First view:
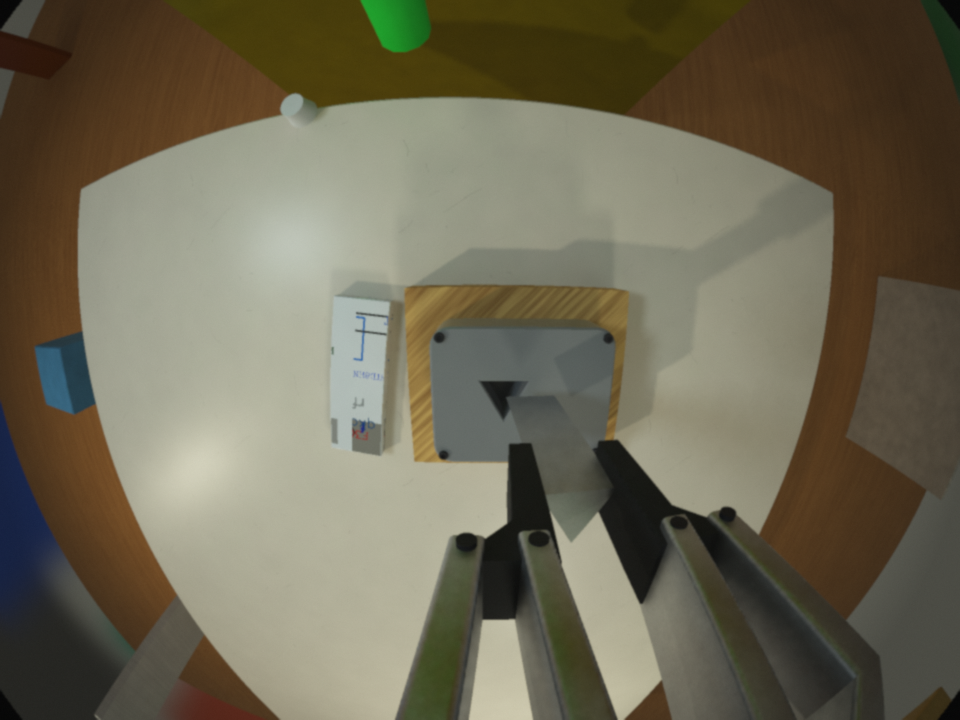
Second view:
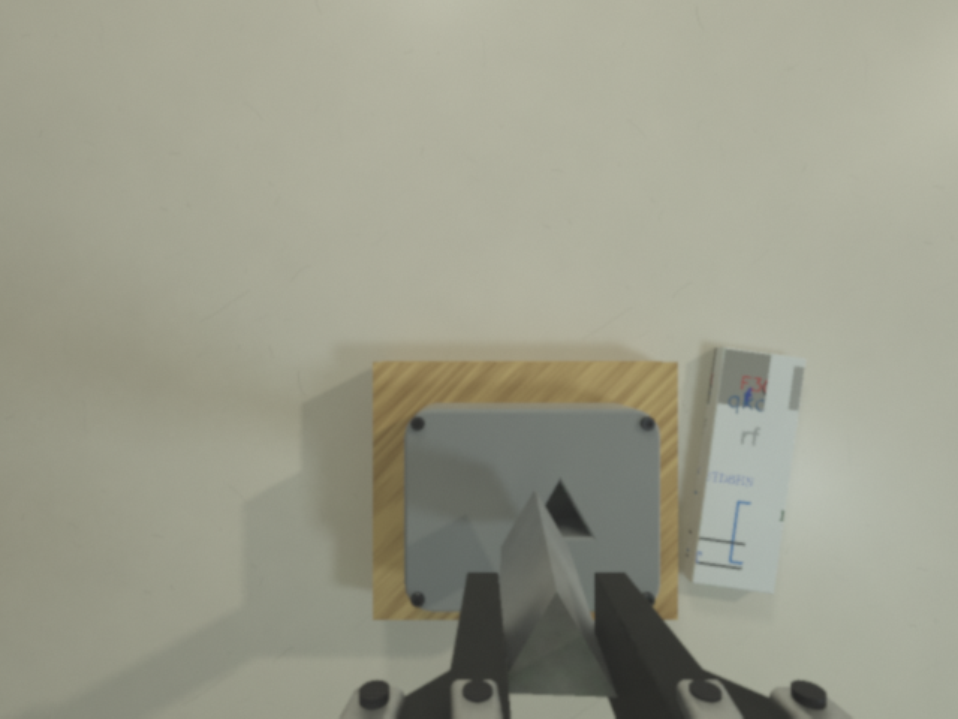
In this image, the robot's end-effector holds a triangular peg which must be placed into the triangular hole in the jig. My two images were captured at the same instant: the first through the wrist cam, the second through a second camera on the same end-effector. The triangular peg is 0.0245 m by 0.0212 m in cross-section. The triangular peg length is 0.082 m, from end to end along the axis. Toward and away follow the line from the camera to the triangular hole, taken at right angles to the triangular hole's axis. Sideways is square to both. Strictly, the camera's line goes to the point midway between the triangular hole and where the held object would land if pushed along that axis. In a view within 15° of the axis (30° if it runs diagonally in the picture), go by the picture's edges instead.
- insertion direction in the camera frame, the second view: [0.00, 0.00, 1.00]
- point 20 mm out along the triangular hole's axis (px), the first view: [507, 408]
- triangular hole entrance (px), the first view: [504, 394]
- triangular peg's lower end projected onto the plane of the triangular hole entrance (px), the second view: [530, 514]
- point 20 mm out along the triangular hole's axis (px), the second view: [568, 536]
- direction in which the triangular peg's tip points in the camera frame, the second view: [0.05, 0.00, 1.00]
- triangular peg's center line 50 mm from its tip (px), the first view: [553, 459]
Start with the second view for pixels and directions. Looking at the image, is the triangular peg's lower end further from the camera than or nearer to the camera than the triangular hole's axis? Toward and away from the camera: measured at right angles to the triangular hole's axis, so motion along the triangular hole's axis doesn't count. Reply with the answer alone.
nearer
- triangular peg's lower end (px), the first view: [529, 409]
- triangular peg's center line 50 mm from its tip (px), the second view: [545, 589]
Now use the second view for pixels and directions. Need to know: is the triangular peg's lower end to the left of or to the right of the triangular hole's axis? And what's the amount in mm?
left, 10.0 mm
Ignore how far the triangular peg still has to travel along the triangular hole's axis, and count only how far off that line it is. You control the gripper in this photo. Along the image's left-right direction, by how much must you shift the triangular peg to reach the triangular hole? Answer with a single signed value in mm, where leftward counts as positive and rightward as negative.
-10.0 mm
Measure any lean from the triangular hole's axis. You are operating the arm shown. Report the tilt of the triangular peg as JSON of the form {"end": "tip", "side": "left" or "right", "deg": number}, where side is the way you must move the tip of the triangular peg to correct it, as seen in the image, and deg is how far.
{"end": "tip", "side": "left", "deg": 3}
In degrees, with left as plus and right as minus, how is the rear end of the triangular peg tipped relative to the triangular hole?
+3°
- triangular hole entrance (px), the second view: [559, 518]
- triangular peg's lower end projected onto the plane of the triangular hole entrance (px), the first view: [525, 397]
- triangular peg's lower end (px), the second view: [534, 527]
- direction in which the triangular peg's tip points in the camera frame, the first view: [-0.05, -0.25, 0.97]
